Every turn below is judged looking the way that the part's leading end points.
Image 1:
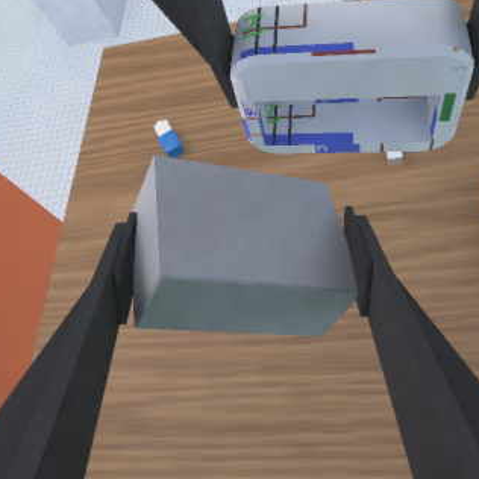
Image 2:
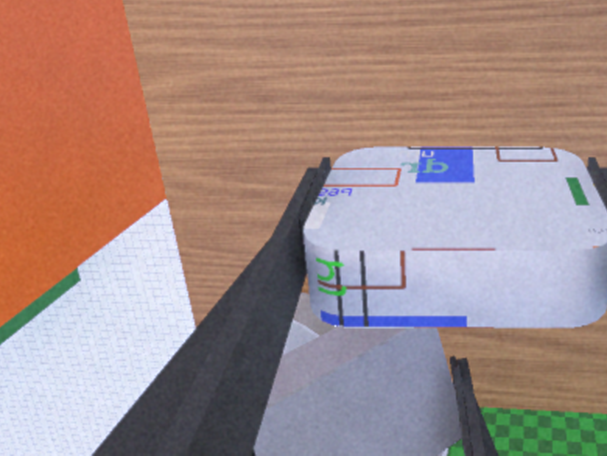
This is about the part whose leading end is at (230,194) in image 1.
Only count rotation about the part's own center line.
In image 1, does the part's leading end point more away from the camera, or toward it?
Away
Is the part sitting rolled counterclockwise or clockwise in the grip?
Clockwise
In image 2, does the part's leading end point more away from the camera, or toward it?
Toward
